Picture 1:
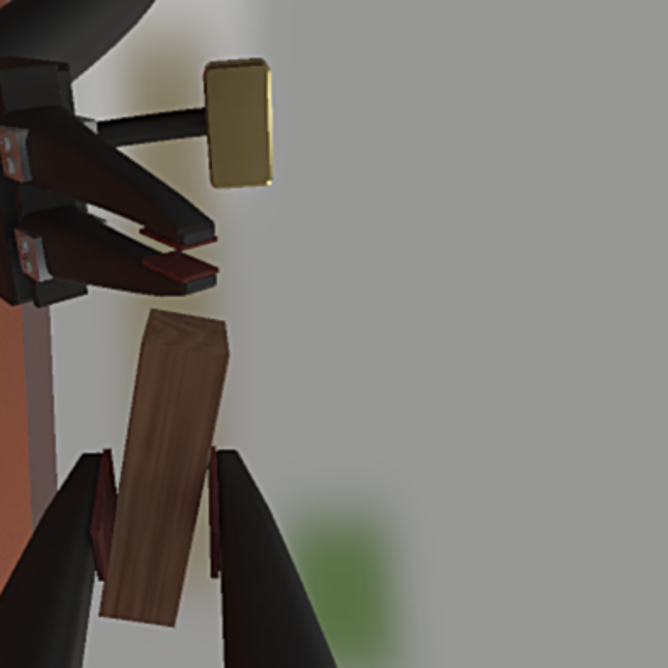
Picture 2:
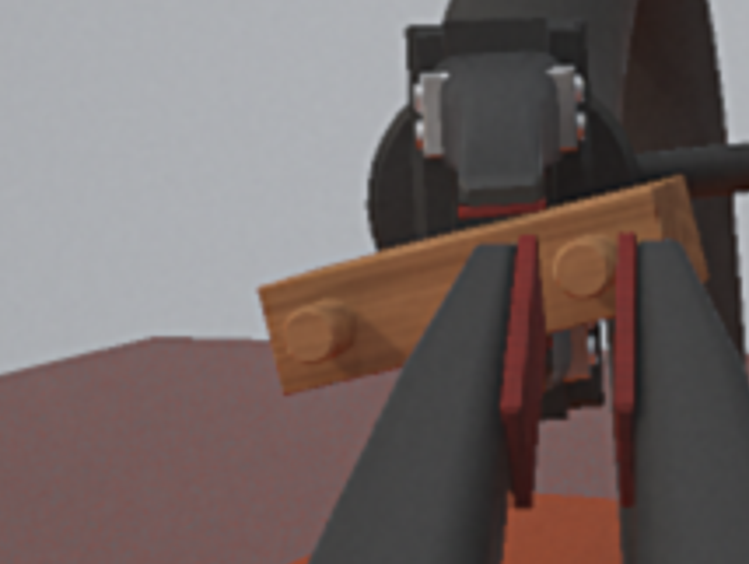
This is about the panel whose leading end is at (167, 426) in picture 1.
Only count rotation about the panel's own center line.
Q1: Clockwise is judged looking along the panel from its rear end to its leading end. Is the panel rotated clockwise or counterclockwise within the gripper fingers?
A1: Clockwise
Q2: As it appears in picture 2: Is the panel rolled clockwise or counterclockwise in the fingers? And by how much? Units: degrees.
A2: 11.7° counterclockwise
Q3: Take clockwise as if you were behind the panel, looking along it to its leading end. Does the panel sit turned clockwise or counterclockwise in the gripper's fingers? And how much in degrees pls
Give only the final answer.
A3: 11.7° clockwise
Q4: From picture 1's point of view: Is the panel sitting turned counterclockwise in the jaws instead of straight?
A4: No
